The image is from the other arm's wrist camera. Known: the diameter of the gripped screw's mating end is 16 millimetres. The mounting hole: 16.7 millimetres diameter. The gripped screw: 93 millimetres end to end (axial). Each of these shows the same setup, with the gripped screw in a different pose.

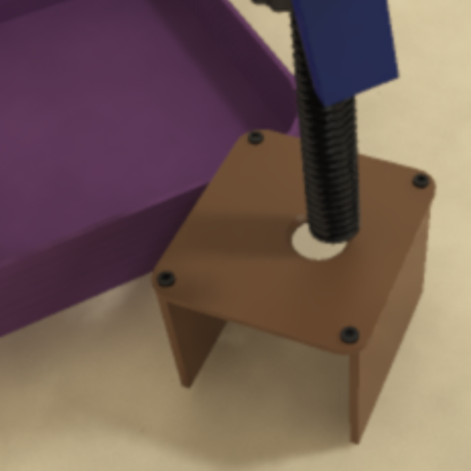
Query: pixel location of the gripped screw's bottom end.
(334, 227)
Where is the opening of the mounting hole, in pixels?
(319, 235)
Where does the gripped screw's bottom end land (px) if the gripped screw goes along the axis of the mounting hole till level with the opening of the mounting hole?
(334, 236)
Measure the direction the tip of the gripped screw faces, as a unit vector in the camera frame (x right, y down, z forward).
[0.04, 0.67, 0.74]

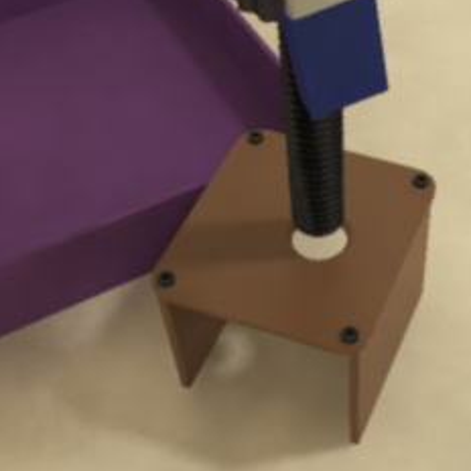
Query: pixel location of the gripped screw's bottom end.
(318, 218)
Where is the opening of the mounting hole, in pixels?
(319, 235)
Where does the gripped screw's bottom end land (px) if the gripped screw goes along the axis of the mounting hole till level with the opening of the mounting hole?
(319, 235)
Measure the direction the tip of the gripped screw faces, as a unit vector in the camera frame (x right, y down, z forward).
[0.01, 0.60, 0.80]

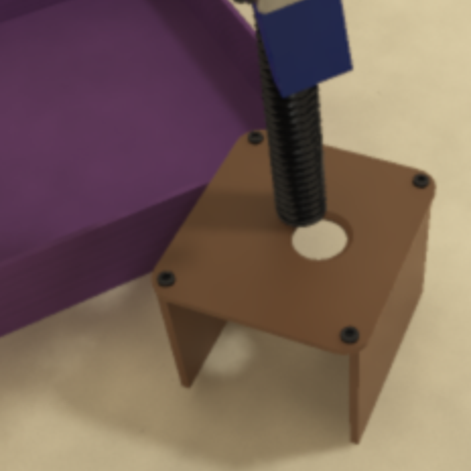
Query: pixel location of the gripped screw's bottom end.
(301, 211)
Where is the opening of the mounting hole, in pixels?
(319, 235)
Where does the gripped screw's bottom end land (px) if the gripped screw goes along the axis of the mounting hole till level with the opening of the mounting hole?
(301, 212)
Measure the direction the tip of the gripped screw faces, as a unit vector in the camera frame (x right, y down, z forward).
[0.04, 0.66, 0.75]

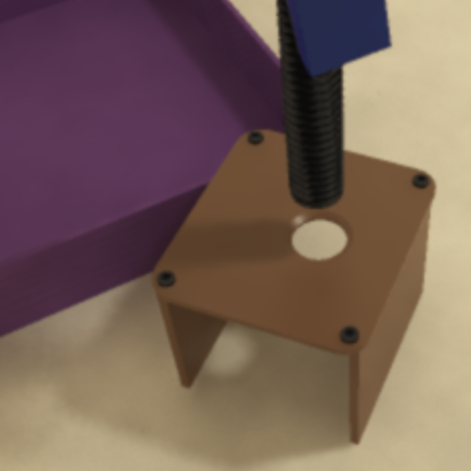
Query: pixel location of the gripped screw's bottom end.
(316, 190)
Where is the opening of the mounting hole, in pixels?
(319, 235)
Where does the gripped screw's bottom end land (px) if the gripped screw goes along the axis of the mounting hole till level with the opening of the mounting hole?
(319, 235)
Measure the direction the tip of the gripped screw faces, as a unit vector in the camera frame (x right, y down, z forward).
[0.01, 0.60, 0.80]
